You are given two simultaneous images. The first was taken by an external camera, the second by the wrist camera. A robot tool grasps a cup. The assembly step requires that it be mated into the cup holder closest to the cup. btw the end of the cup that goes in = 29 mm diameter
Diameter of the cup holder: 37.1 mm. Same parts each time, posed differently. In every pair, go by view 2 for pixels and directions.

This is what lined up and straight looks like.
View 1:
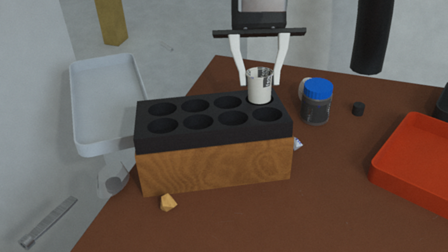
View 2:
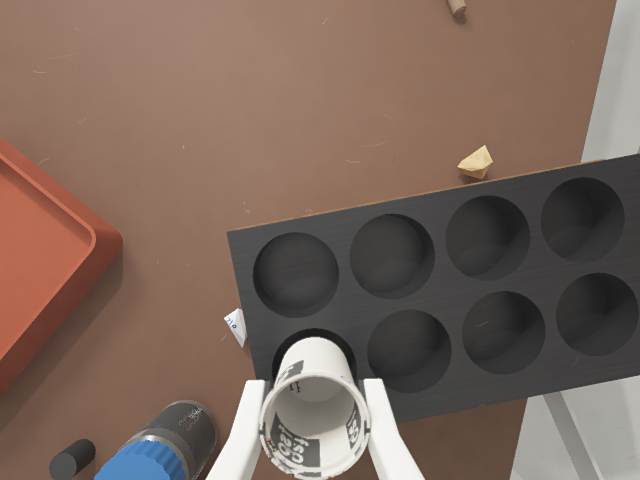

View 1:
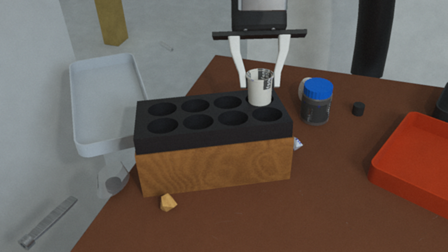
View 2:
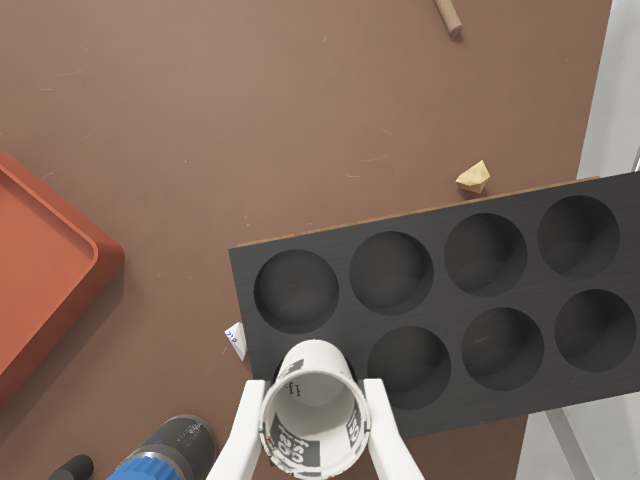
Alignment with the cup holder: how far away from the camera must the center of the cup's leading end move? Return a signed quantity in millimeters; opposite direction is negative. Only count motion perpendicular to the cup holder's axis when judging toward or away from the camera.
6

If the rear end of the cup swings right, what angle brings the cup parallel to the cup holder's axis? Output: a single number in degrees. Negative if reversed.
0

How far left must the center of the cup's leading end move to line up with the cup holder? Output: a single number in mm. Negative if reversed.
0

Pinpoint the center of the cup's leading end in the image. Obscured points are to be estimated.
(314, 373)

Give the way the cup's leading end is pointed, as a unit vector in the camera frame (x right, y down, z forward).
[-0.02, 0.02, 1.00]

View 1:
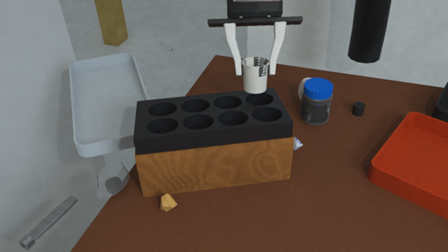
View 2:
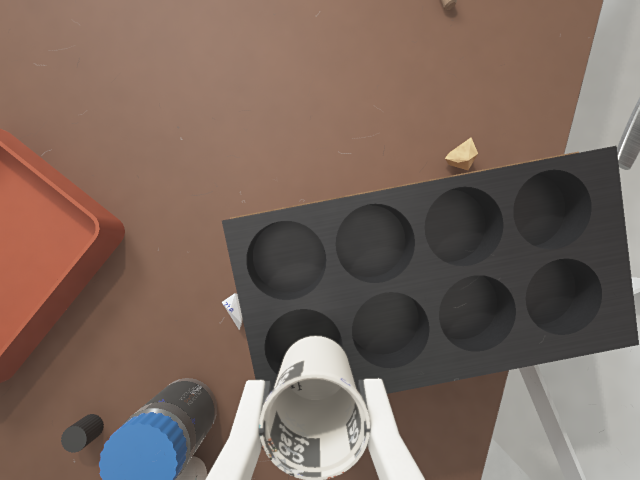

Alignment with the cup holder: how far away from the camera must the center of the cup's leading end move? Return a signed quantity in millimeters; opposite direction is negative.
-4

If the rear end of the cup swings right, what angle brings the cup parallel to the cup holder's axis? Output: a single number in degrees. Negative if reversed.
1

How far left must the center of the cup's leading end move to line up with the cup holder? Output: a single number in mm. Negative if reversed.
6

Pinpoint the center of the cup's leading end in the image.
(315, 368)

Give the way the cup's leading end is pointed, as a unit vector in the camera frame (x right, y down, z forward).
[-0.01, -0.07, 1.00]

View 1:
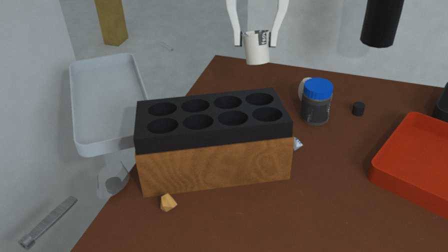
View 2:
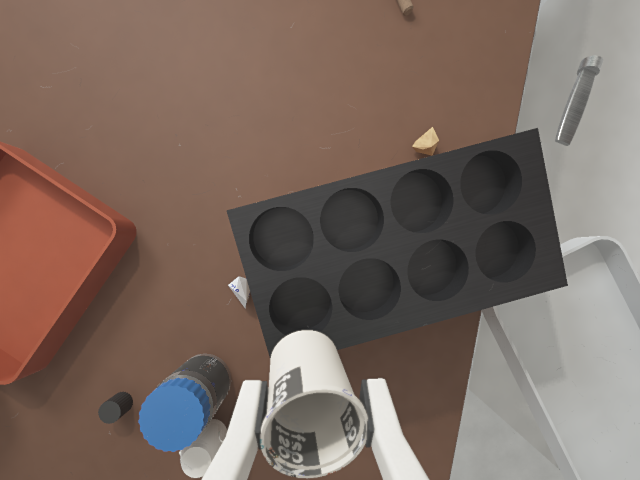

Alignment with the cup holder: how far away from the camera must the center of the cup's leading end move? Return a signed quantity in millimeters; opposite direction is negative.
-8

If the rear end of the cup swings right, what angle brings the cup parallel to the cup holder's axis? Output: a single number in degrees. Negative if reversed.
-6

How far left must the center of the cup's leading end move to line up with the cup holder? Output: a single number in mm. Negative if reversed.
2

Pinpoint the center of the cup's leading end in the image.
(304, 360)

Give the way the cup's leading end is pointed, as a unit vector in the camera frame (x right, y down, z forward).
[-0.15, -0.26, 0.95]
